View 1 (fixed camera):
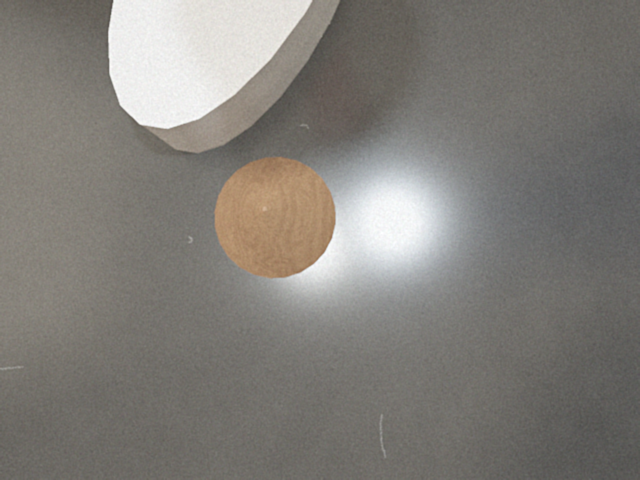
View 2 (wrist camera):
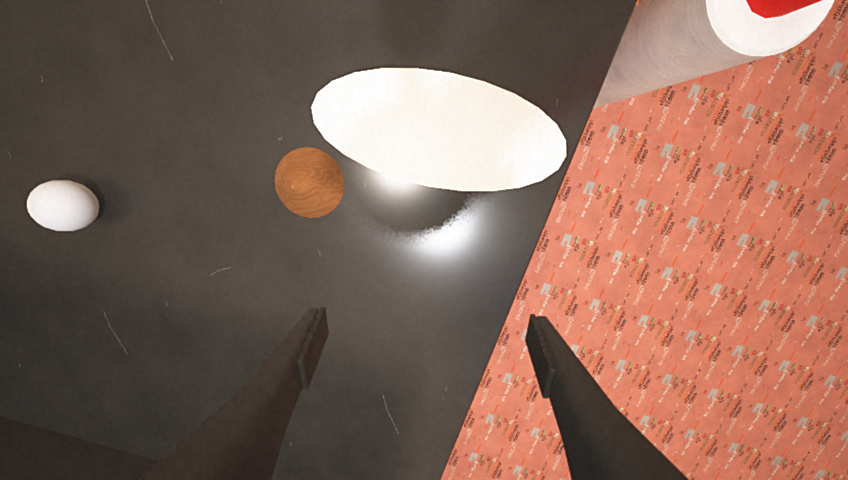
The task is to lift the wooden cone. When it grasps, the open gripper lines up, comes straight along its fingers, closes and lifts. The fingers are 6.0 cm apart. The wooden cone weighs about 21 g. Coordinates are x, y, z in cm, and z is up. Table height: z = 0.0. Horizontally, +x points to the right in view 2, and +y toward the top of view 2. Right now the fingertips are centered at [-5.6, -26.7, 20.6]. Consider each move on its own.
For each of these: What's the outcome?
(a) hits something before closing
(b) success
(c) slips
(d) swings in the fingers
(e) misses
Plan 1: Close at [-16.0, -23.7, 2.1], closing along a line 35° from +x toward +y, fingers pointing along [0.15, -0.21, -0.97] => c
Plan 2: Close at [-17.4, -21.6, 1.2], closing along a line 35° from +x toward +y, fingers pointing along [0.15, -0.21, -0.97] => e
